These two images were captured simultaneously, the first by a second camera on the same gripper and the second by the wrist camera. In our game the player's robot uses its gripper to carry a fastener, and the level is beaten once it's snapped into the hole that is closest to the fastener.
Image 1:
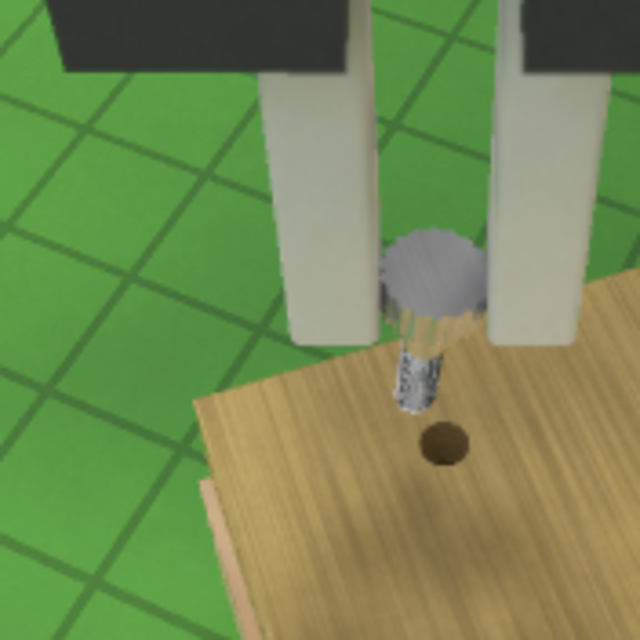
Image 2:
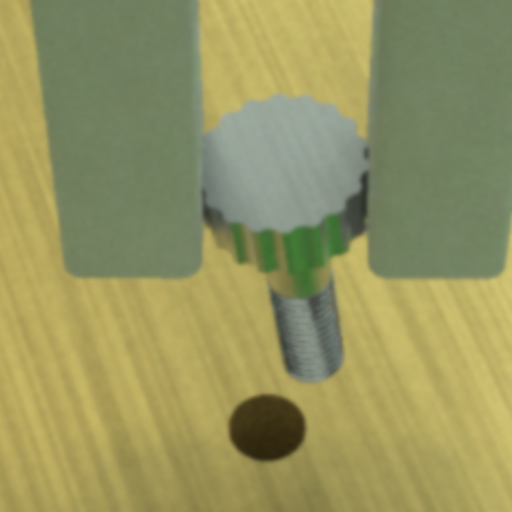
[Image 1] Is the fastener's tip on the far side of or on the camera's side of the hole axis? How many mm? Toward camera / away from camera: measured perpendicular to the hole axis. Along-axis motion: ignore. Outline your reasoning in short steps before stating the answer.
Image 1: tip at x=414, y=396, hole at x=444, y=443
Image 2: tip at x=313, y=357, hole at x=267, y=427
Let g be the gap along the axis, d the offset away from image 1's camera, and s the offset to the right in image 1
s ≈ -2.9 mm
In image 1 it looks 4.4 mm out along the axis: 0.5 g + 0.86 d + 0.02 s = 4.4
In image 2 it looks 4.3 mm out along the axis: 0.52 g - 0.86 d + 0.01 s = 4.3
Solving: g = 8.6 mm, d = 0.2 mm
So: 0.2 mm to the far side
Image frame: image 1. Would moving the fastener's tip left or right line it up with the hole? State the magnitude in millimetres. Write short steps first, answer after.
Tip at x=414, y=396, hole at x=444, y=443
Gap along the axis ≈ 8.6 mm
Pushed straight in, it lands at x=415, y=442
Its miss has a component of 28.8 px left
Scale that way ≈ 10.08 px/mm
Offset = 28.8 / 10.08 = 2.9 mm
So: 2.9 mm right
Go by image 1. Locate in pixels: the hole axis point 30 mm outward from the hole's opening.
x=447, y=262
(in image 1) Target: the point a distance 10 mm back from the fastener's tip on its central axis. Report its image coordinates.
x=425, y=337
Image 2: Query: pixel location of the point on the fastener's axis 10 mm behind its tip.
x=298, y=264
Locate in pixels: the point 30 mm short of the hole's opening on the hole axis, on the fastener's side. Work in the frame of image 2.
x=265, y=139
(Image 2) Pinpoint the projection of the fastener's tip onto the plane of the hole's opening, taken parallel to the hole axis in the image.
x=311, y=430
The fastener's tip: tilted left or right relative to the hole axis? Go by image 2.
right
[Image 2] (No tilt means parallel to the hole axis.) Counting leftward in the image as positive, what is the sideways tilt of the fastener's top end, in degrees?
6°
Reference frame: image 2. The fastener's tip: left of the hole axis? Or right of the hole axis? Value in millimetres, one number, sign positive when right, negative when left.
+2.9
